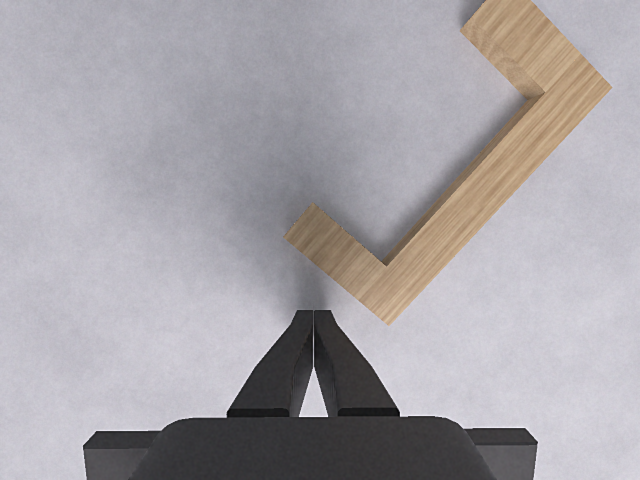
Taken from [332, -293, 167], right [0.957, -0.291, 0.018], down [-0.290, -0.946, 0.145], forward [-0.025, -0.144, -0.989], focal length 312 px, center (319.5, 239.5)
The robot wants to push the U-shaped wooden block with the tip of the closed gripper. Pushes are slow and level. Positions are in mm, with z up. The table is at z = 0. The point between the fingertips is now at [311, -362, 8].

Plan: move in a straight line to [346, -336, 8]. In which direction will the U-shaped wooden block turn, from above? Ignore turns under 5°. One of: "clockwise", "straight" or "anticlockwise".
straight

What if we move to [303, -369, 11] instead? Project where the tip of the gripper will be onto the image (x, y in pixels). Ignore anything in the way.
[303, 347]

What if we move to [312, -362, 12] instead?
[317, 332]
